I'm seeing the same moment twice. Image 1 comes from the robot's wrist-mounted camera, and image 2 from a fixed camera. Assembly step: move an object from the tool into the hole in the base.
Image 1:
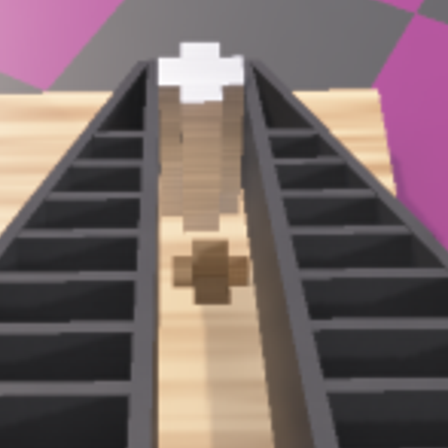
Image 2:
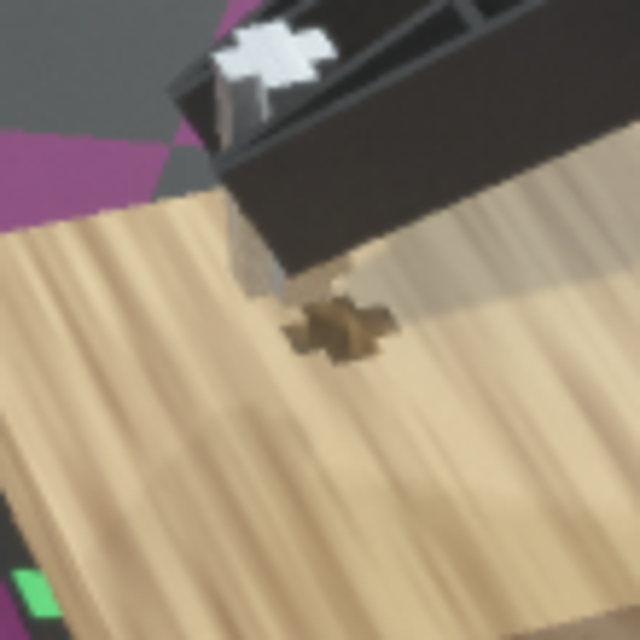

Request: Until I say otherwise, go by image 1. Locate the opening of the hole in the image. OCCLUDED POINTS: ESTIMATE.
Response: (211, 271)
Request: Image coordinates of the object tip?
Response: (200, 201)
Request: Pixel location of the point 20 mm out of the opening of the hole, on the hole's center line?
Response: (213, 188)
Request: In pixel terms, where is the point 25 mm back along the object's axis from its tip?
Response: (200, 80)
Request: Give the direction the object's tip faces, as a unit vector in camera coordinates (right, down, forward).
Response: [0.01, 0.74, 0.68]
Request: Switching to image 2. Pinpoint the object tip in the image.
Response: (291, 273)
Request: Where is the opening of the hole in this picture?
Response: (341, 329)
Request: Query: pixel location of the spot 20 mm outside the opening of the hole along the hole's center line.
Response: (337, 168)
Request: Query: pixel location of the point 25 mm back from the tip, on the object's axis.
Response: (276, 69)
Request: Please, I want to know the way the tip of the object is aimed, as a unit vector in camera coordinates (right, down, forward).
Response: [0.01, 0.86, 0.52]
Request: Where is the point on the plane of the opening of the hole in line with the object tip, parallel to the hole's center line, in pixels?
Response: (293, 349)
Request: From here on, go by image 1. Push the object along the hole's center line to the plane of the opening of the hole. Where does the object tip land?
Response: (199, 239)
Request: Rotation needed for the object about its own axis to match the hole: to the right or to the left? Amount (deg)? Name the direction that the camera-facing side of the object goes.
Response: 0°
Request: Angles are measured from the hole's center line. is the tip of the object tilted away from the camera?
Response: no
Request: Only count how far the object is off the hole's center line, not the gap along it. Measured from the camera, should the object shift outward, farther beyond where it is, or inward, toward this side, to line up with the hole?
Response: Inward
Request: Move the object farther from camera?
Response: No
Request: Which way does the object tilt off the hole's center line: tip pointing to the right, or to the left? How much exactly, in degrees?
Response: 0°
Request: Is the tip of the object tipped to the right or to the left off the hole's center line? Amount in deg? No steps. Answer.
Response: 0°
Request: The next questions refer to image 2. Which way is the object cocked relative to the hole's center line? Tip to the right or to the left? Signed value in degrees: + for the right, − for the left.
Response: 2
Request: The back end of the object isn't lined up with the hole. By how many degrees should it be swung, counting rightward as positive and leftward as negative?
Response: +2°
